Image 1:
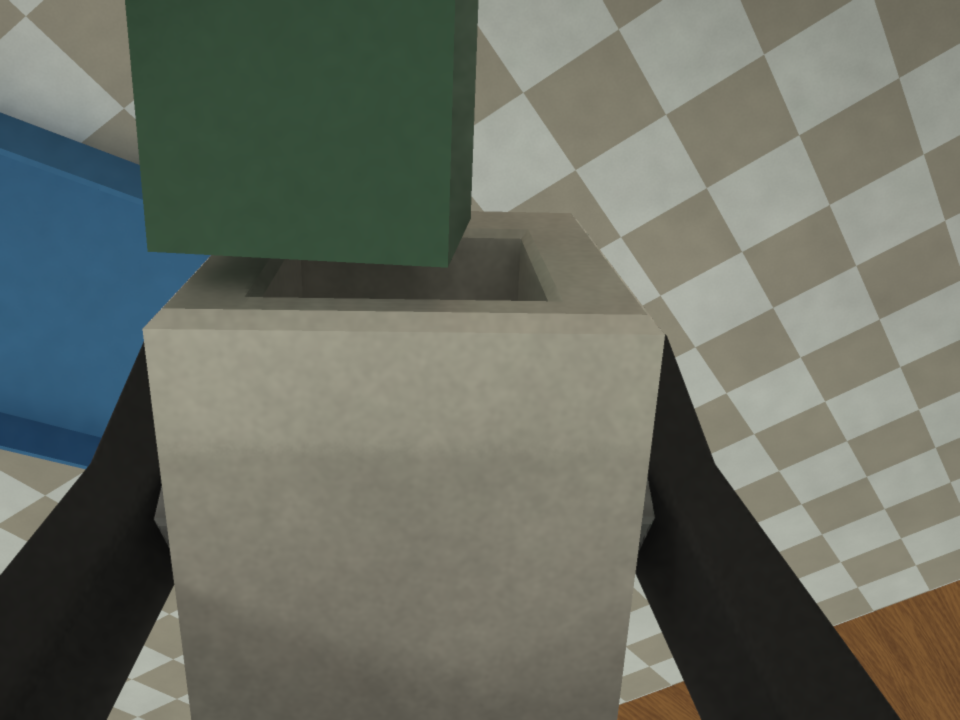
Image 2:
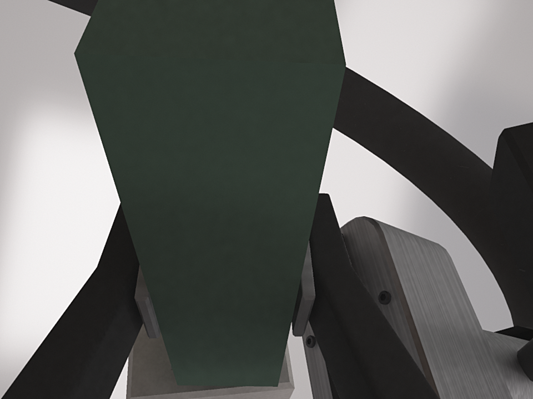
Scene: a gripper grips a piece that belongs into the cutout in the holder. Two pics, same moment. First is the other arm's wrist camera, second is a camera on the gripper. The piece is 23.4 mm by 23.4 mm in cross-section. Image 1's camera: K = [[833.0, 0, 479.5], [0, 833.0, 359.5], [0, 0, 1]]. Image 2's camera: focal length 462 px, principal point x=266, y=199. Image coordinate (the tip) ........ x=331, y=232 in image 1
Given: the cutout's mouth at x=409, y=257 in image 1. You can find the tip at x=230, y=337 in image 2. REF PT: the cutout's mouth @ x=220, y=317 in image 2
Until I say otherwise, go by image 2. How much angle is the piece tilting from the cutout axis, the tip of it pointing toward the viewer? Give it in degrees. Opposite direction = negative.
0
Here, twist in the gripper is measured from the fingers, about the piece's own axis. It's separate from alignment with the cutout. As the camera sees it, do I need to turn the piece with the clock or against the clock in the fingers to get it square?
against
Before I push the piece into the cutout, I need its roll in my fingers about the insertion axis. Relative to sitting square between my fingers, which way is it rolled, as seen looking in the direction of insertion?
Clockwise
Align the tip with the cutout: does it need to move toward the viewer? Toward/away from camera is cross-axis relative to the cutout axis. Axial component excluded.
no
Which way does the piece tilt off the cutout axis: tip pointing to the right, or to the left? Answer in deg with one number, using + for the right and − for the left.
3
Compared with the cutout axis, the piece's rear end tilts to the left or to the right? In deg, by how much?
3 degrees left
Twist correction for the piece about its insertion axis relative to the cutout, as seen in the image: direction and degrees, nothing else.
counterclockwise 7°
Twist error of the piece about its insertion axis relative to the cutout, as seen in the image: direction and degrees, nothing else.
clockwise 7°
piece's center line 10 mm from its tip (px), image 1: x=329, y=117
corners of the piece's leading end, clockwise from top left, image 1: x=147, y=251, x=246, y=207, x=470, y=218, x=447, y=267
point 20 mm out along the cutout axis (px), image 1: x=409, y=29
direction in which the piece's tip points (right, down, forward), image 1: [-0.04, 0.95, 0.32]
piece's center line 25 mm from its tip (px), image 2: x=228, y=289
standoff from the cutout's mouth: 3 mm
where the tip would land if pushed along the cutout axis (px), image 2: x=229, y=342
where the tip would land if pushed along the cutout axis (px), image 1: x=332, y=262
